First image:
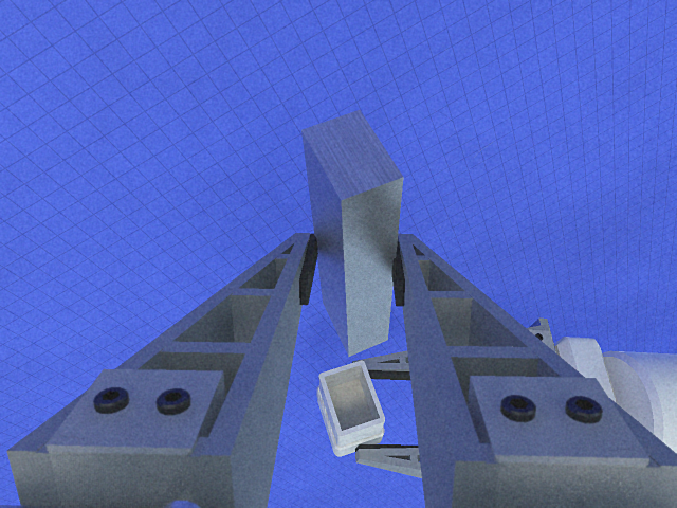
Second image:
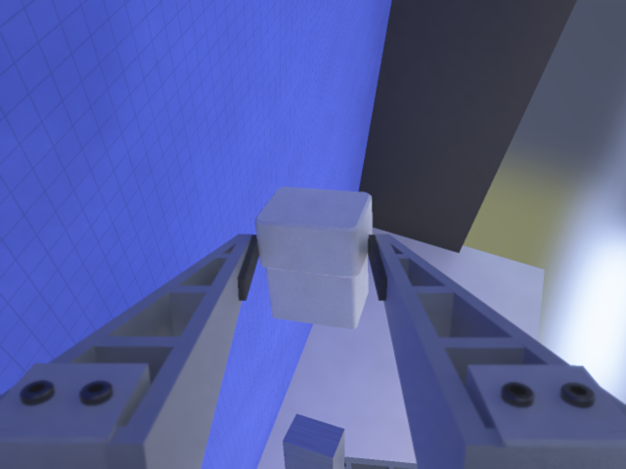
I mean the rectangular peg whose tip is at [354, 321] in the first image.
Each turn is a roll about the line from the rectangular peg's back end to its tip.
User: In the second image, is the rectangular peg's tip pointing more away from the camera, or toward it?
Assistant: toward
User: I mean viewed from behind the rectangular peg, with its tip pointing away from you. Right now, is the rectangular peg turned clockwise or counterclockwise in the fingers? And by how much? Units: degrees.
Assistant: 26° counterclockwise
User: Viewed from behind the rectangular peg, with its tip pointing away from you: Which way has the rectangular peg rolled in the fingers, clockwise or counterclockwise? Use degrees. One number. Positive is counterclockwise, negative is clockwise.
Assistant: 26
